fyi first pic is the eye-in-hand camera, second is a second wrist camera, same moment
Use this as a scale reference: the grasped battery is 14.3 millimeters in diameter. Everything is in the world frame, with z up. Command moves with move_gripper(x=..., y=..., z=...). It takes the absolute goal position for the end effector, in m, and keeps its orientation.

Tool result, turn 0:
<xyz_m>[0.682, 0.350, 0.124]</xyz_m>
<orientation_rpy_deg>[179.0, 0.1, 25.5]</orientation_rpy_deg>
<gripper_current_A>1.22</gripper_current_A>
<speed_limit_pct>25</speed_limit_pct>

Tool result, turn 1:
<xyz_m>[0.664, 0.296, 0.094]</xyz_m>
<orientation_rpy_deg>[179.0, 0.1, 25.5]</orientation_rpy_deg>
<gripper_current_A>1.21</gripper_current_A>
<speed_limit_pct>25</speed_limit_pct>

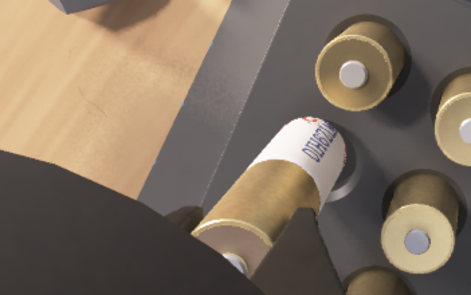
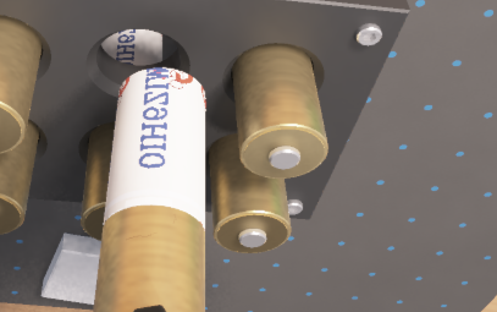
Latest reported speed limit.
25%
